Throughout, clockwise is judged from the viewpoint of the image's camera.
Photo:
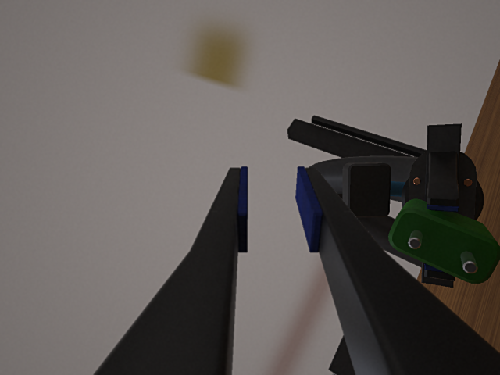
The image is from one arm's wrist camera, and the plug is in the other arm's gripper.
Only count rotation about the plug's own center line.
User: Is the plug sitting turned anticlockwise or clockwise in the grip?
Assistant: Clockwise
